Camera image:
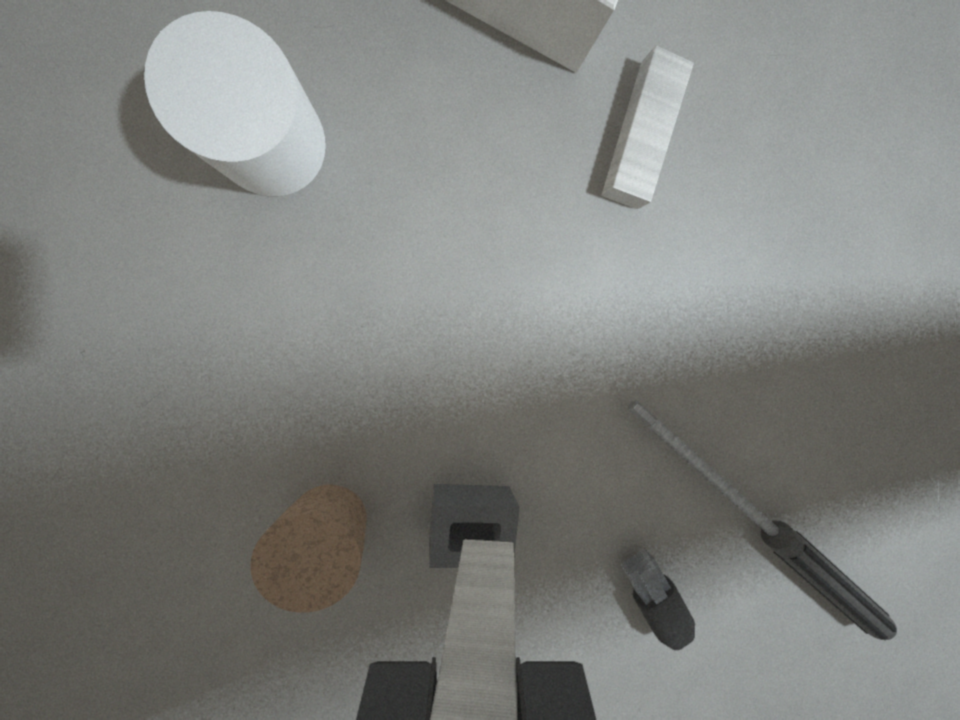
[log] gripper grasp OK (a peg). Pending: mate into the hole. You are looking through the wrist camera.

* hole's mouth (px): [474, 537]
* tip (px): [488, 553]
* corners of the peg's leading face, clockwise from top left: [463, 539], [513, 542], [513, 566], [463, 563]
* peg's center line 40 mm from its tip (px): [476, 701]
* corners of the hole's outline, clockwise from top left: [450, 522], [501, 522], [498, 551], [447, 551]
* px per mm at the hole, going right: 3.0
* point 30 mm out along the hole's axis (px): [490, 610]
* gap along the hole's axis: 10.8 mm
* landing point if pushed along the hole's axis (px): [482, 532]
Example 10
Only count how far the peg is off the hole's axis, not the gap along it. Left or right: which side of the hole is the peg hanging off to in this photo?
right
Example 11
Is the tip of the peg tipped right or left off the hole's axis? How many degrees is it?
right, 13°
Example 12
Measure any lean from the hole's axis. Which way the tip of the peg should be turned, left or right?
It should be turned to the left.
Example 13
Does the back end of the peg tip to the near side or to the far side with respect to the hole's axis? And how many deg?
far side, 1°
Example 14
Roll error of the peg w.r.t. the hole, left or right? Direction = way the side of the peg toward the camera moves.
left
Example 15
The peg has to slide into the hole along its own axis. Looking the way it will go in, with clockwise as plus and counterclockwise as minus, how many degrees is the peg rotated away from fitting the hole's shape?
-6°
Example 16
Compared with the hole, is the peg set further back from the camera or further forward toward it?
Further forward
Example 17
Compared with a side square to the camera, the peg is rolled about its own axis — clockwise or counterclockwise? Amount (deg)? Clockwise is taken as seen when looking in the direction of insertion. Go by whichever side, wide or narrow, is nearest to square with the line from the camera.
counterclockwise, 4°
